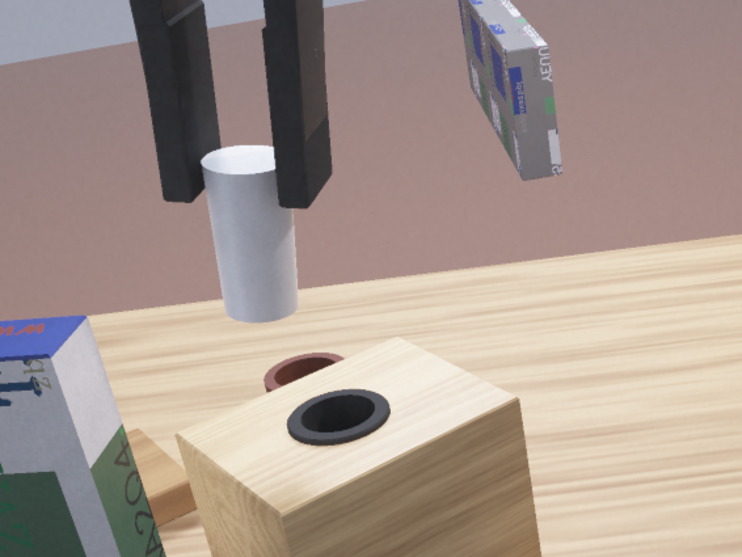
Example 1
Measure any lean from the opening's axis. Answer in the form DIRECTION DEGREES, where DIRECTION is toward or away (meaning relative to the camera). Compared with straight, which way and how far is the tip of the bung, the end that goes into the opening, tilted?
away 3

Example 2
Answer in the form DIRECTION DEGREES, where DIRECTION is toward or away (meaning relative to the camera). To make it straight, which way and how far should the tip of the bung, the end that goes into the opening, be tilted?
toward 3

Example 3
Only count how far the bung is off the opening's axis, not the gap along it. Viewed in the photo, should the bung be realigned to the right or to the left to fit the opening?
Right

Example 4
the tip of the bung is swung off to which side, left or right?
left

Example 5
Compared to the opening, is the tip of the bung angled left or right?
Left.

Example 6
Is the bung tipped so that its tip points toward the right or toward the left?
Its tip points toward the left.
